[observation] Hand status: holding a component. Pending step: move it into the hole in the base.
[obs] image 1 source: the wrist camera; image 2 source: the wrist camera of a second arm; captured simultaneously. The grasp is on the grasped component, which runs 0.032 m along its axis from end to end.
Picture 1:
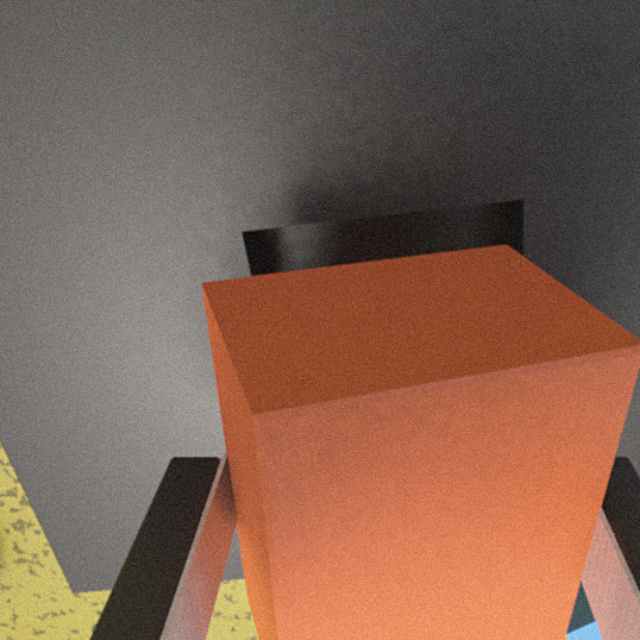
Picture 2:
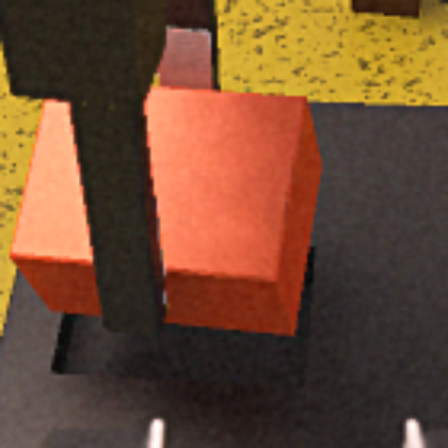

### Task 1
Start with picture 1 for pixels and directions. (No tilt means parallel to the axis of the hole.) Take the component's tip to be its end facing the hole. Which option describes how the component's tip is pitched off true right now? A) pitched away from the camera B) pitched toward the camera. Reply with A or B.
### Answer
B

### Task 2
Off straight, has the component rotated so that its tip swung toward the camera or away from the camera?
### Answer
Toward the camera

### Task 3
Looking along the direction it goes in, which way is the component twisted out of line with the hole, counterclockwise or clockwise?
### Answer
It's twisted 6° clockwise out of line.

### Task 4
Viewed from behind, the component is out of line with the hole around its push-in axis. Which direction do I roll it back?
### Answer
Counterclockwise

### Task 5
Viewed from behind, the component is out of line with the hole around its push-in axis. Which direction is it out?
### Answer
Clockwise

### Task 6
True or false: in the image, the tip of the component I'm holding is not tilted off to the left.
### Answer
False

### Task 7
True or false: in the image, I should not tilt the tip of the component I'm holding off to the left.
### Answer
True

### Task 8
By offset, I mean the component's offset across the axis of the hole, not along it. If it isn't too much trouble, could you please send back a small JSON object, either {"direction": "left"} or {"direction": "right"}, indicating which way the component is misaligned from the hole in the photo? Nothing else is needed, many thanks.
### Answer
{"direction": "left"}
